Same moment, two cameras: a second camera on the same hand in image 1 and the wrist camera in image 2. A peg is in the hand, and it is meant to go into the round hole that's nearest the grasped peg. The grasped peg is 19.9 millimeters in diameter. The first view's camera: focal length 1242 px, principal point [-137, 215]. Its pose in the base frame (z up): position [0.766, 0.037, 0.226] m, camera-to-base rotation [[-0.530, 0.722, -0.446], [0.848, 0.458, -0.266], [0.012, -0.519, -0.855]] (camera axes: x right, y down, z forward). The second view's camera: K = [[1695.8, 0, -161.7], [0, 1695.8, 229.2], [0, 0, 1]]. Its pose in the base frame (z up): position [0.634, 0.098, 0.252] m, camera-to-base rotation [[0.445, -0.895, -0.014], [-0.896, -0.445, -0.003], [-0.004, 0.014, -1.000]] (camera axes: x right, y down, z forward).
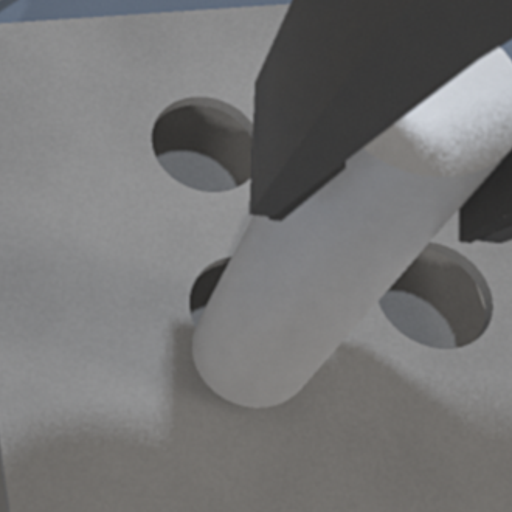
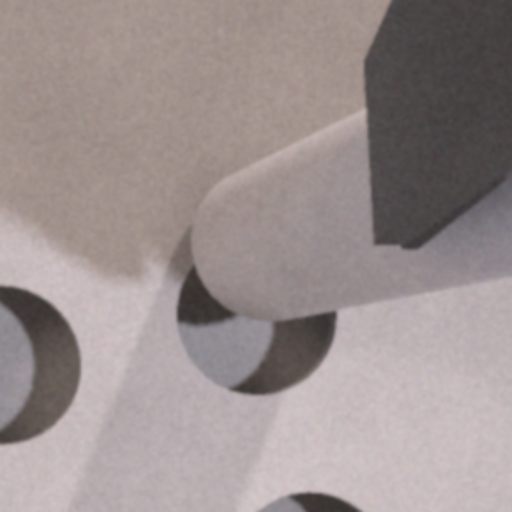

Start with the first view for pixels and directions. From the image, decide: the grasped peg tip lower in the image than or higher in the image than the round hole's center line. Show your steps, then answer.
Tip at [251, 350], round hole at [248, 309]
Gap along the axis ≈ 3.5 mm
Pushed straight in, it lands at [245, 357]
Its miss has a component of 48.8 px toward the bottom of the picture
Scale that way ≈ 5.45 px/mm
Offset = 48.8 / 5.45 = 9.0 mm
Final answer: Lower

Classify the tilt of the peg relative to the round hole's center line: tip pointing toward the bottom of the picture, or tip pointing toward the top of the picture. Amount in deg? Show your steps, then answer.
Tip at [251, 350]
50 mm back along its center line: [331, 233]
If it were straight, that would be at [363, 219]
The difference has a component of 13.7 px toward the bottom of the picture
At about 6.87 px/mm, that's 13.7 / 6.87 = 2.0 mm
Its rear end leans asin(2.0 / 50) = 2° that way, so its tip points toward the top of the picture
Final answer: Up, 2 degrees
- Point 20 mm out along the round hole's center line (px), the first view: [284, 262]
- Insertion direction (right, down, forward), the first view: [-0.02, 0.45, 0.89]
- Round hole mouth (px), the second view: [256, 315]
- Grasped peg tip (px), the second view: [267, 243]
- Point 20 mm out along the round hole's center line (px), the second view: [295, 312]
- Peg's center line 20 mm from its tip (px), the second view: [322, 225]
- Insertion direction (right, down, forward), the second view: [0.02, 0.07, 1.00]
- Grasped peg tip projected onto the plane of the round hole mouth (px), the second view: [261, 245]

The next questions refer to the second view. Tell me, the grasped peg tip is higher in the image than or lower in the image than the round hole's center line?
Higher
